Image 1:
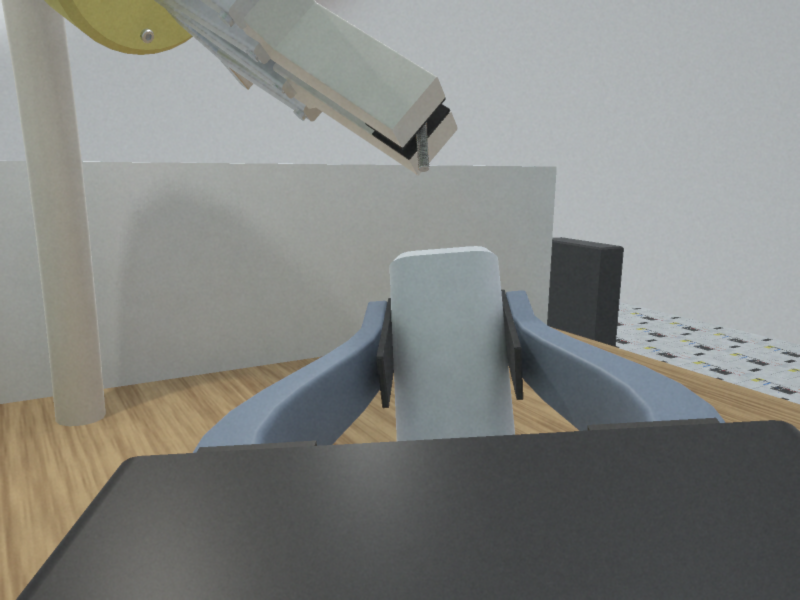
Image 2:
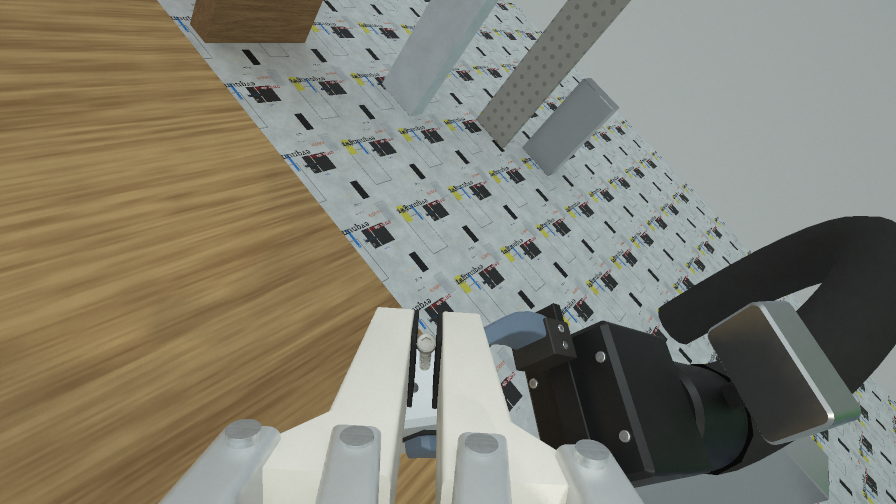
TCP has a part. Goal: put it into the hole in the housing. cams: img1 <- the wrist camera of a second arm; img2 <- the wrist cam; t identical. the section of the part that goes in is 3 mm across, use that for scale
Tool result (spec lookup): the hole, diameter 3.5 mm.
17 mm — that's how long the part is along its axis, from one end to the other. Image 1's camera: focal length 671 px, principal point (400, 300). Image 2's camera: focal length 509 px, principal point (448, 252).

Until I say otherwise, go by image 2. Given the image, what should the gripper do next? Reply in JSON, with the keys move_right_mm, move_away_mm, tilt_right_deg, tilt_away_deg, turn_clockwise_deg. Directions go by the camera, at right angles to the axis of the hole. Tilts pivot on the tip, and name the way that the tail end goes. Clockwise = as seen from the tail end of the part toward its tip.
{"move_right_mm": -3.1, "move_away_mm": 1.5, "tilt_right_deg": 0, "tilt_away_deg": 0, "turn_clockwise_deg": 0}

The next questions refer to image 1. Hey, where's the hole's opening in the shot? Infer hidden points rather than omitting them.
(438, 269)

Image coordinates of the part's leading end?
(423, 169)

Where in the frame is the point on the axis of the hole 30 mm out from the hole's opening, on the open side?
(431, 164)

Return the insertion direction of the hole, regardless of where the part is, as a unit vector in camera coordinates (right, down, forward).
[0.04, 0.95, -0.32]

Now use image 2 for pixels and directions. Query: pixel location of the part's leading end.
(424, 365)

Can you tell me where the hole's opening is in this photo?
(412, 387)

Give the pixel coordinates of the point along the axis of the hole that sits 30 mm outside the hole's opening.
(413, 355)

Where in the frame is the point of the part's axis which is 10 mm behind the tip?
(425, 352)

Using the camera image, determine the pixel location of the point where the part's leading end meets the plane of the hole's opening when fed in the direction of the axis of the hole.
(422, 393)

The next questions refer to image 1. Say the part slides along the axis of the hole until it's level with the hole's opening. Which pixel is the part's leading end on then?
(430, 266)

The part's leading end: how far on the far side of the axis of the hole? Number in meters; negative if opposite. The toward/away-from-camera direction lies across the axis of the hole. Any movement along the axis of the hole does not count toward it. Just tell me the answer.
-0.0028
